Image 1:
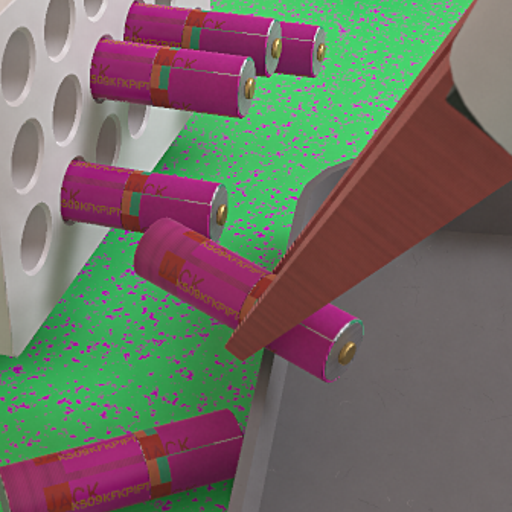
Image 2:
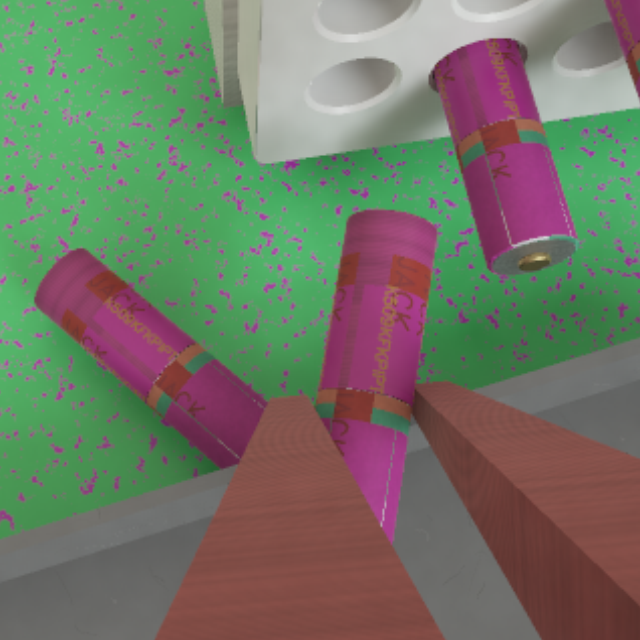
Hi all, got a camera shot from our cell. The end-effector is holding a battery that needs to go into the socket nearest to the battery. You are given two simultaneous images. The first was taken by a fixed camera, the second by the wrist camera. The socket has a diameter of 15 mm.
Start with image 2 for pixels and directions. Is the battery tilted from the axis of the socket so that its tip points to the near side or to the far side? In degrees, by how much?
near side, 2 degrees

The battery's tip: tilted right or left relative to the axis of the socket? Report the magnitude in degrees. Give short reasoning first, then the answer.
Tip at (392, 225)
30 mm back along its center line: (363, 409)
If it were straight, that would be at (436, 405)
The difference has a component of 72.0 px left
At about 6.81 px/mm, that's 72.0 / 6.81 = 10.6 mm
Its rear end leans asin(10.6 / 30) = 21° that way, so its tip points right
Answer: right, 21 degrees

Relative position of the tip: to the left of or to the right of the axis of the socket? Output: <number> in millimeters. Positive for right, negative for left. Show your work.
Tip at (392, 225), socket at (352, 86)
Gap along the axis ≈ 28.2 mm
Pushed straight in, it lands at (356, 75)
Its miss has a component of 5.8 px right
Scale that way ≈ 6.05 px/mm
Offset = 5.8 / 6.05 = 1.0 mm
Answer: +1.0

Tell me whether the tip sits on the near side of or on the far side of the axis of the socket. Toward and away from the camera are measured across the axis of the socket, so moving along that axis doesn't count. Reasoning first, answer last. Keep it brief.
Image 2: tip at (392, 225), socket at (352, 86)
Image 1: tip at (153, 246), socket at (36, 239)
Let g be the gap along the axis, d the offset away from image 2's camera, and s the offset to the right in image 2
s ≈ 1.0 mm
In image 2 it looks 22.5 mm out along the axis: 0.86 g + 0.51 d = 22.5
In image 1 it looks -2.8 mm across the axis (down is positive): 0.65 d - 0.76 s = -2.8
Solving: g = 28.0 mm, d = -3.1 mm
Answer: near side
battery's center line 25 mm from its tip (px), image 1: (245, 297)
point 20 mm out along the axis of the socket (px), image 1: (119, 253)
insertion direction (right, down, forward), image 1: [-0.93, -0.16, 0.33]
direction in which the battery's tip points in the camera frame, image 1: [-0.75, -0.42, 0.51]
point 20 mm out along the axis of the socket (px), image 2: (377, 189)
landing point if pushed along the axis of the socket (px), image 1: (35, 226)

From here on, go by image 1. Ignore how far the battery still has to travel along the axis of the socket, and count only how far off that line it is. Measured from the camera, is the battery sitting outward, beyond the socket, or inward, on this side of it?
Inward

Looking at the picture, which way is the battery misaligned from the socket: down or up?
Up

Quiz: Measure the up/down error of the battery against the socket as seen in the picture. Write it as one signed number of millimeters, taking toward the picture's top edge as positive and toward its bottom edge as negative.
+2.8 mm
